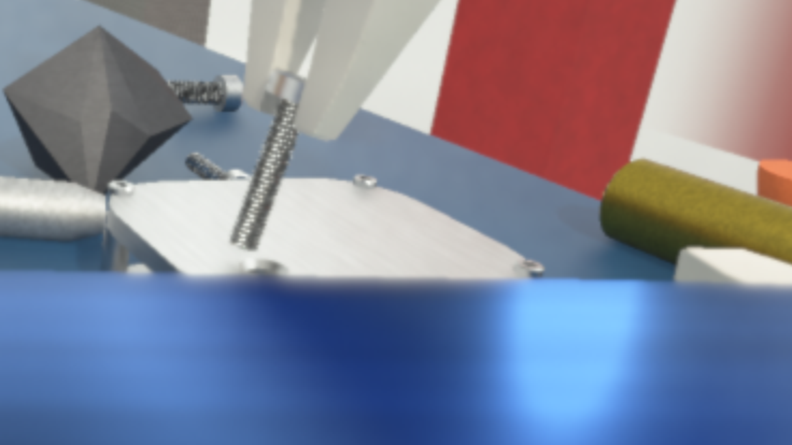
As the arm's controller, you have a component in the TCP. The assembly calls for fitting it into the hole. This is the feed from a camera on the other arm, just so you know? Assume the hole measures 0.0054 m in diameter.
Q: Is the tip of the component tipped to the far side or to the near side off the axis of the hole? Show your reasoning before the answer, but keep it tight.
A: If it were straight, the component would be seen about 71° from end-on
It's seen about 78° from end-on
Its upper end leans 78 - 71 = 7° to the far side, so its tip points to the near side
Final answer: near side
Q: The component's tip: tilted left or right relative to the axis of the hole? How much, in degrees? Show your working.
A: Tip at (242, 246)
20 mm back along its center line: (287, 121)
If it were straight, that would be at (260, 117)
The difference has a component of 27.3 px right
At about 6.84 px/mm, that's 27.3 / 6.84 = 4.0 mm
Its upper end leans asin(4.0 / 20) = 12° that way, so its tip points left
Final answer: 12° left
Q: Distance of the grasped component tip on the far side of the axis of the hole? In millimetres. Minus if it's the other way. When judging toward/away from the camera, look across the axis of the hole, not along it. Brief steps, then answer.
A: Tip at (242, 246), hole at (264, 267)
Gap along the axis ≈ 2.4 mm
Pushed straight in, it lands at (240, 260)
Its miss has a component of 3.4 px to the far side
Scale that way ≈ 2.28 px/mm
Offset = 3.4 / 2.28 = 1.5 mm
Final answer: 1.5
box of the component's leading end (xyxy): [227, 240, 257, 252]
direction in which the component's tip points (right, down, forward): [-0.32, 0.91, 0.26]
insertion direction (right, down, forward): [-0.12, 0.92, 0.37]
